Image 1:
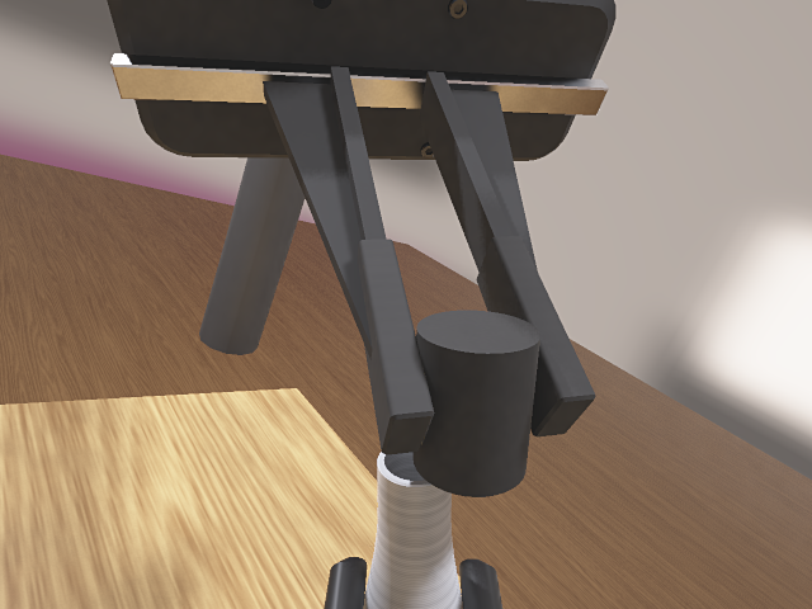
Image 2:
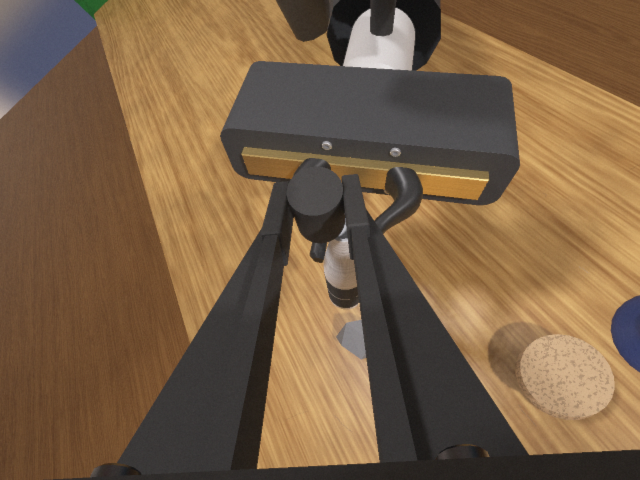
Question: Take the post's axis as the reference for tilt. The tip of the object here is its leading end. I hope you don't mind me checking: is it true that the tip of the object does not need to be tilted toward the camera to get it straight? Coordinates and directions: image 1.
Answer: Yes
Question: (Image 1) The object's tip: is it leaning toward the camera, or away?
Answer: toward
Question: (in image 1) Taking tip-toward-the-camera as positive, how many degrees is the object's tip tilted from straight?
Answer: 1.8 degrees
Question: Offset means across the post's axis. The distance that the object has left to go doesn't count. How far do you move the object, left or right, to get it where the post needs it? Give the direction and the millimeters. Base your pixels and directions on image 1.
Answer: 9.0 mm left
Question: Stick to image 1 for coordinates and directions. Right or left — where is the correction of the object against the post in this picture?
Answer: Left
